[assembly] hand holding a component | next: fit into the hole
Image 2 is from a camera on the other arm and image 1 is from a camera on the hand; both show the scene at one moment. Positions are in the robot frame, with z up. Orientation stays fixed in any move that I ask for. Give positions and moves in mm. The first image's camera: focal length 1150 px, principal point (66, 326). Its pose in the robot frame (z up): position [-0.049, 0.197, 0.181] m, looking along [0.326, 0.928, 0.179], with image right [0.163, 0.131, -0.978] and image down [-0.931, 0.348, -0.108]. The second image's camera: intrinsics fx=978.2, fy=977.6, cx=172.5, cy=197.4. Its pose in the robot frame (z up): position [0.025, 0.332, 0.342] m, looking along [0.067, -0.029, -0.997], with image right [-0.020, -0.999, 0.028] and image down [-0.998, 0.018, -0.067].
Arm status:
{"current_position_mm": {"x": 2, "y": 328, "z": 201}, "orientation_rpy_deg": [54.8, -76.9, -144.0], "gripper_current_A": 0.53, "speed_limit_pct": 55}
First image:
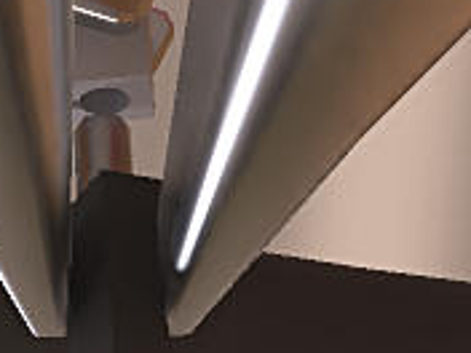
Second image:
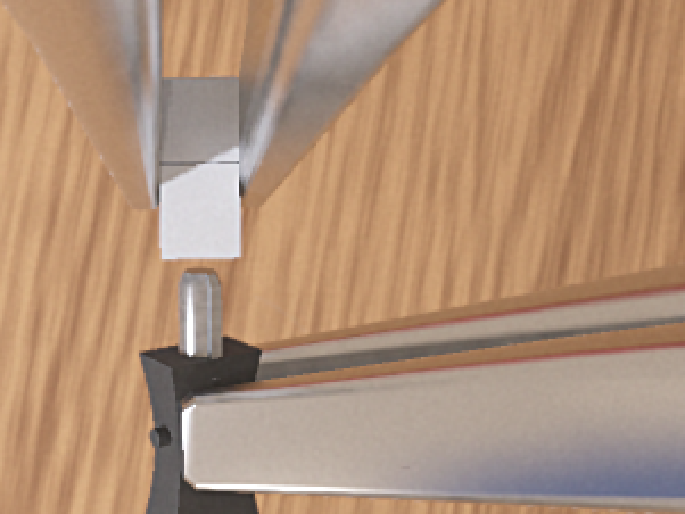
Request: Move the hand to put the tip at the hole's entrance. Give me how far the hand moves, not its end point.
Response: {"x": 3, "y": 0, "z": 1}
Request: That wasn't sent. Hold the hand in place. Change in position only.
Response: {"x": 0, "y": 0, "z": 0}
